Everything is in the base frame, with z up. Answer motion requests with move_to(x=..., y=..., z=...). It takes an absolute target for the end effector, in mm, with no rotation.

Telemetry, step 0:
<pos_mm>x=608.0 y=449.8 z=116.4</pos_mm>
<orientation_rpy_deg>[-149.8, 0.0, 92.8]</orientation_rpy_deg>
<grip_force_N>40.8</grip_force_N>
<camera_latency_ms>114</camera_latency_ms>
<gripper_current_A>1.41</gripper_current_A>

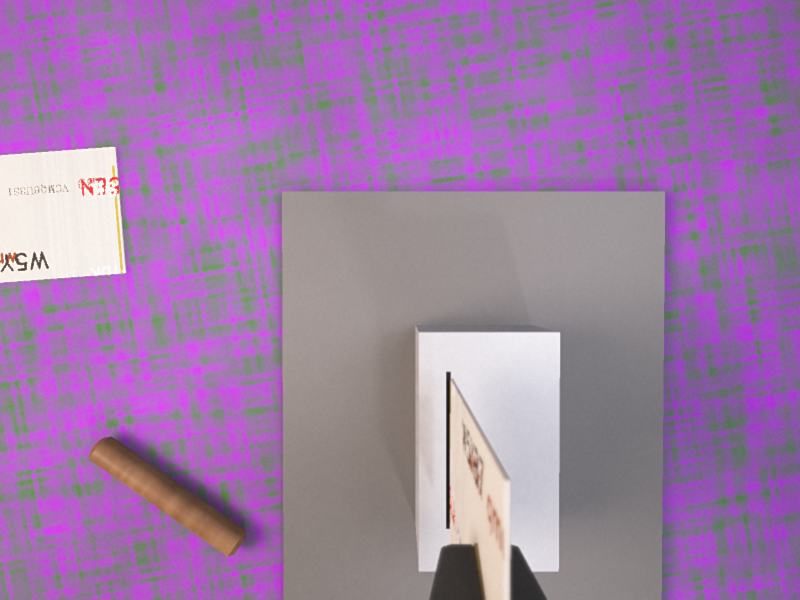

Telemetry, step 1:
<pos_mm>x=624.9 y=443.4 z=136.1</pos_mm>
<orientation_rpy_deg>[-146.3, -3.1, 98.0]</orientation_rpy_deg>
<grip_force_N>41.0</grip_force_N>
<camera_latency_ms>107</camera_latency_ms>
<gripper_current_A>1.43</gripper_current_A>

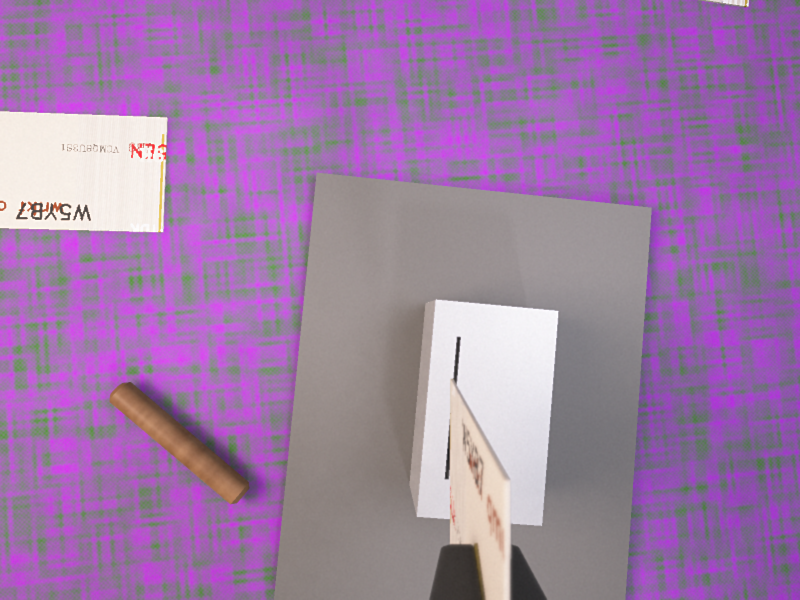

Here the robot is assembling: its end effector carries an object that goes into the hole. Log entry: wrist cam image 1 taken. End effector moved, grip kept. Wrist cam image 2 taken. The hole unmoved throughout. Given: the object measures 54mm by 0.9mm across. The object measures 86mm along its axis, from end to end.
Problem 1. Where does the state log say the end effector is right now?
x=624.9 y=443.4 z=136.1

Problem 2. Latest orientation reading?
[-146.3, -3.1, 98.0]
